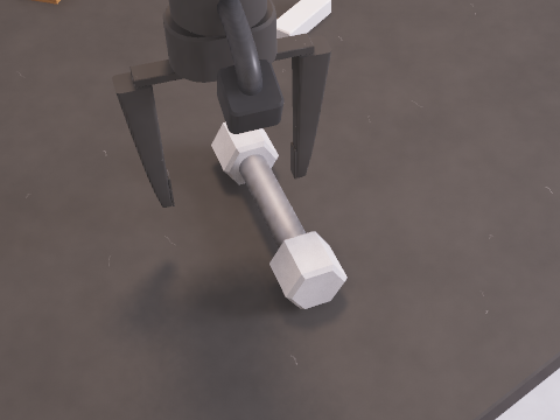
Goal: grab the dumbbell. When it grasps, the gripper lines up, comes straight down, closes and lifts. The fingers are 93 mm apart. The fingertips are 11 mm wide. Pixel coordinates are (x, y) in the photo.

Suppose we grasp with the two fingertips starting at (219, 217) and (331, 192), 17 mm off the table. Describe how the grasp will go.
It's held firmly, and lifts cleanly.
